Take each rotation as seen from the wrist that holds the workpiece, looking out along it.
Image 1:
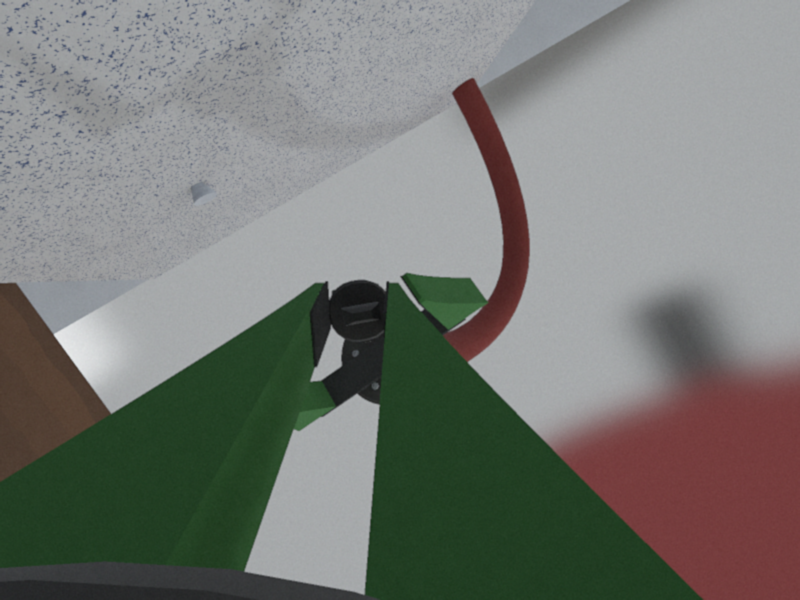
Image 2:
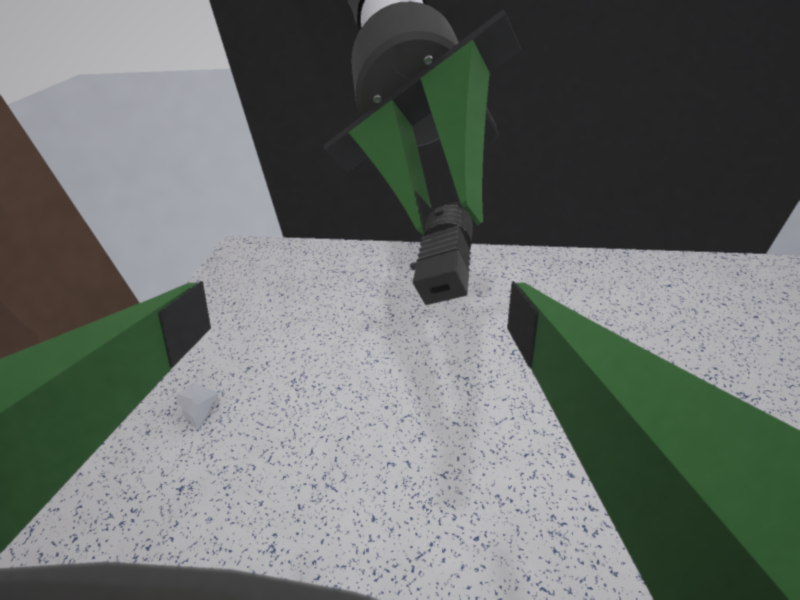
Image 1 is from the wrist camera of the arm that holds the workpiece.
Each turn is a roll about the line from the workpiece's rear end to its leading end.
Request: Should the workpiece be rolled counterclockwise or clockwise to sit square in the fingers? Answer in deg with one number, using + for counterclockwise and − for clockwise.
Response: -9.3
